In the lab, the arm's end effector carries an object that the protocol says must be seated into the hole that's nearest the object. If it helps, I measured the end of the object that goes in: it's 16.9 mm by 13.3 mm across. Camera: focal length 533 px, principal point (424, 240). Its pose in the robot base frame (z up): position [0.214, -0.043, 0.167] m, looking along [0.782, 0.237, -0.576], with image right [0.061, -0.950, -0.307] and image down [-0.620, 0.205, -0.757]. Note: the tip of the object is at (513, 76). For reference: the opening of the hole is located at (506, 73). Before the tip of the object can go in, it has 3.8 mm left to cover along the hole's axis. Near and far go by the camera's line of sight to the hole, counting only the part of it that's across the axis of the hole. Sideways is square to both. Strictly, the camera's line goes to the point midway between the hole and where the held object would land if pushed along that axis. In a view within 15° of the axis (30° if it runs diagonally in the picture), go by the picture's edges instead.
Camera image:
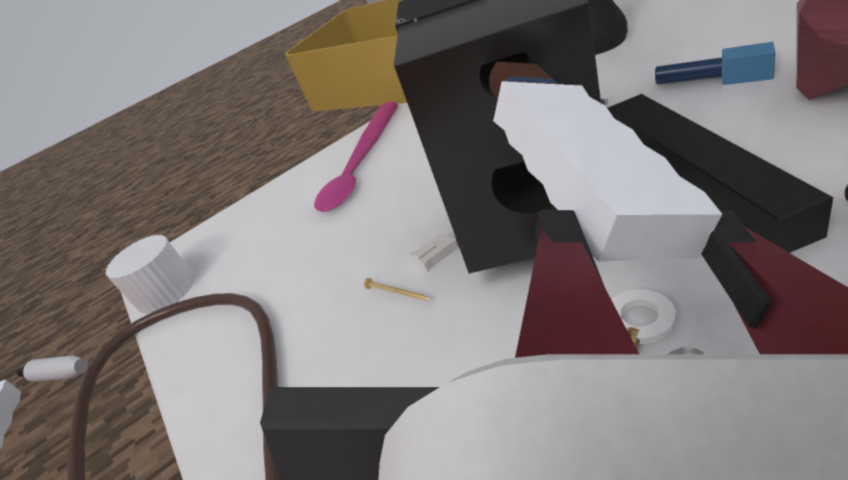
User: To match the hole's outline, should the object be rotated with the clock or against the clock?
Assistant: against

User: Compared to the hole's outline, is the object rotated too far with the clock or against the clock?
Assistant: with

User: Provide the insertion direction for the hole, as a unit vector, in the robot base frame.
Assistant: [1.00, 0.06, 0.00]

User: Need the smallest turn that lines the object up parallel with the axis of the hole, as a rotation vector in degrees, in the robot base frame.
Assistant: [0, 3, -11]

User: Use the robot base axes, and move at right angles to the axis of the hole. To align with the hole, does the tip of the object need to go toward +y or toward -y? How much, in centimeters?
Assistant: +y, 0.18 cm

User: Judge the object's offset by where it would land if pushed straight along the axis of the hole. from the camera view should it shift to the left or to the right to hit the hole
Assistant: to the left

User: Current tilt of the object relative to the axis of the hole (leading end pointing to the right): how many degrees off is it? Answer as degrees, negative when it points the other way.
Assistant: -10

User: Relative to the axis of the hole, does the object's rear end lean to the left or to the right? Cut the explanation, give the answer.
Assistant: right

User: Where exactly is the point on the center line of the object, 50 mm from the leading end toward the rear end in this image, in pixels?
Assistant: (575, 145)

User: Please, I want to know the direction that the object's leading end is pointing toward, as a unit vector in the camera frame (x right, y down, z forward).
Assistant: [-0.19, -0.59, 0.78]

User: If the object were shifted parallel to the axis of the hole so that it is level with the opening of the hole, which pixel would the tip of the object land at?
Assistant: (511, 72)

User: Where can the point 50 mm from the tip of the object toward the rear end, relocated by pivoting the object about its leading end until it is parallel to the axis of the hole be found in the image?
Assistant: (539, 147)
